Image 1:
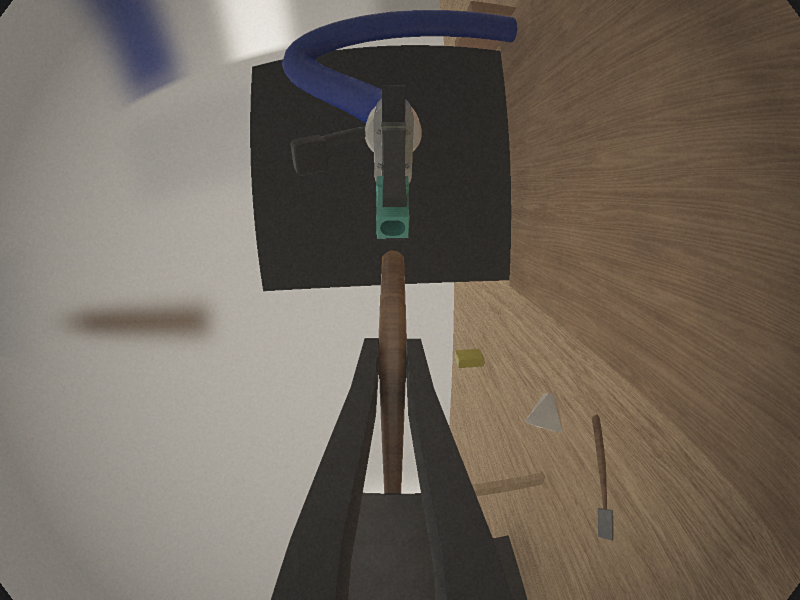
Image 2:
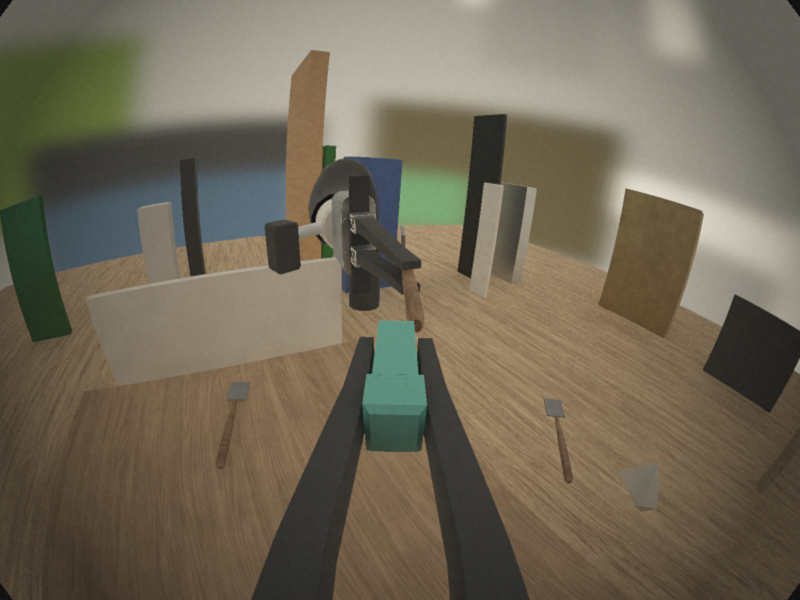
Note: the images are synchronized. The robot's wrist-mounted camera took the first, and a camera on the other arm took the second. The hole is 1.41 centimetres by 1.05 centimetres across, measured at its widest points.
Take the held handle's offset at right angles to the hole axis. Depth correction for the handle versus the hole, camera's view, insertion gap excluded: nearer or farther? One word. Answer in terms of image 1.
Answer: nearer
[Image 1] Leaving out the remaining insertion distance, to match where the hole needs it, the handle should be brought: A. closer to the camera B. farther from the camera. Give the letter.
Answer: A
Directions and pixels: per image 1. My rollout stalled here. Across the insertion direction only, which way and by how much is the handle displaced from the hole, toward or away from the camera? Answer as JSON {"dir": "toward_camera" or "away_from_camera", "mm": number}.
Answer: {"dir": "away_from_camera", "mm": 9.4}
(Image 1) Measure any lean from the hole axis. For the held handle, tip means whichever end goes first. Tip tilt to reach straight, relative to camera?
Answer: 2.0° toward the camera.
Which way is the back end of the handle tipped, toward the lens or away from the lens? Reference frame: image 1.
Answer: Toward the lens
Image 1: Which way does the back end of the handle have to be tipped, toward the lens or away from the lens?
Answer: Away from the lens
